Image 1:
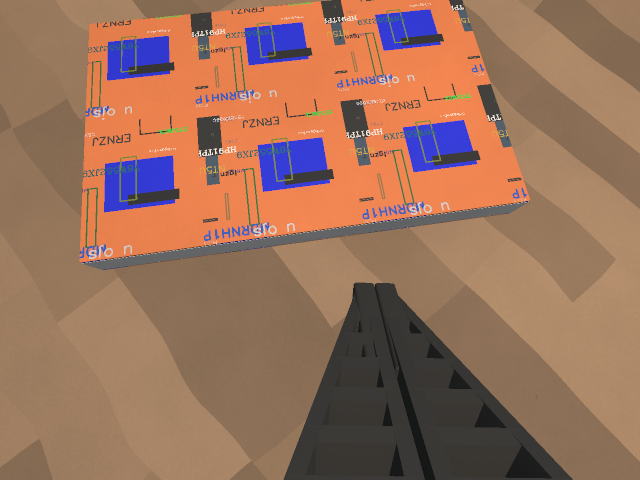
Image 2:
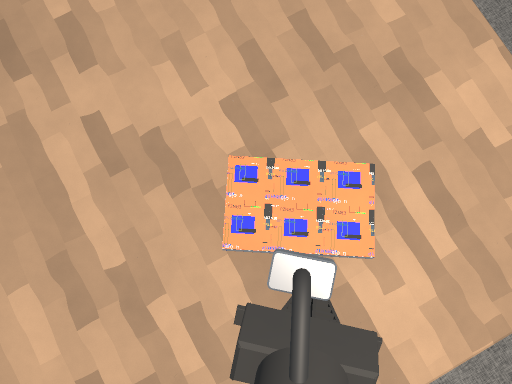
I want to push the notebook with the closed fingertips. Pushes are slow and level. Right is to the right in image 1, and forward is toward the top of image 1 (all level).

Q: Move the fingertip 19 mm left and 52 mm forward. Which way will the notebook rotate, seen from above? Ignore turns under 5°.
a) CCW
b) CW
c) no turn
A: c

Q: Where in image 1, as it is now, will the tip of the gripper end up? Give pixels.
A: [313, 163]

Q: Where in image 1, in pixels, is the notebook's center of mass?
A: [295, 117]

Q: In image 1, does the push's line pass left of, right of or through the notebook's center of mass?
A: Through it
